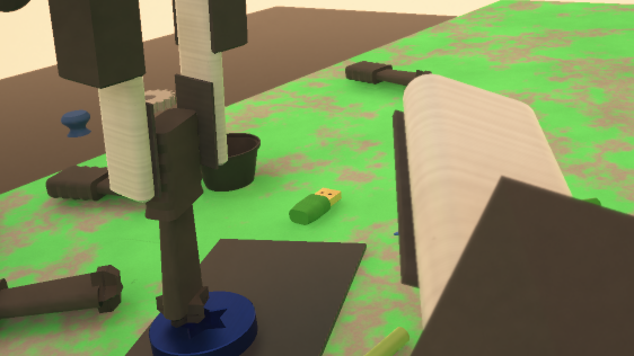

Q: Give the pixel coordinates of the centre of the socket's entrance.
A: (202, 320)

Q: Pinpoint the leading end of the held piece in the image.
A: (185, 316)

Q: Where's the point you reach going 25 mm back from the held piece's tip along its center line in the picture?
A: (180, 260)

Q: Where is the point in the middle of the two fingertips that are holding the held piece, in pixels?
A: (172, 176)

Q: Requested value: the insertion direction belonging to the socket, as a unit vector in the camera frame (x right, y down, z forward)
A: [0.08, 0.95, 0.31]

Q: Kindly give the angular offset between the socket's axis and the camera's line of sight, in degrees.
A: 57.2

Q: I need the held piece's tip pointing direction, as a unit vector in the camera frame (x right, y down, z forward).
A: [-0.02, 0.94, 0.34]

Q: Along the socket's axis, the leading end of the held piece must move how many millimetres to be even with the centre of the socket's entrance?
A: 1 mm

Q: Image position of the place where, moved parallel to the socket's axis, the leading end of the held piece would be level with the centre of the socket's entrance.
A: (185, 319)

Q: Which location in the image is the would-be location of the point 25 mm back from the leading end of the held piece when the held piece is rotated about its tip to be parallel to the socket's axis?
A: (174, 260)

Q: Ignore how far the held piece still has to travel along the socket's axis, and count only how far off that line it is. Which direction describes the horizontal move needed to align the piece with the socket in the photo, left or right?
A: Right

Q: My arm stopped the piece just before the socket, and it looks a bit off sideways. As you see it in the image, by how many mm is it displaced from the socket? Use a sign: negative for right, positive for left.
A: +6 mm

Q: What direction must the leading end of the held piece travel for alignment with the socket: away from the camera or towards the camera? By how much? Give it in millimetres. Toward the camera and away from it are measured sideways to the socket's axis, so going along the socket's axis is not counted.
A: 4 mm towards

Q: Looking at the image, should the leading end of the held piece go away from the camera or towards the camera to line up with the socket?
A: Towards

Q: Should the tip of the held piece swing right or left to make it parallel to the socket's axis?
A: Right

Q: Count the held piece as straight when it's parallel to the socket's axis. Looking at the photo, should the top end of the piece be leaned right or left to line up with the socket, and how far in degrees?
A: Left, 4.6°
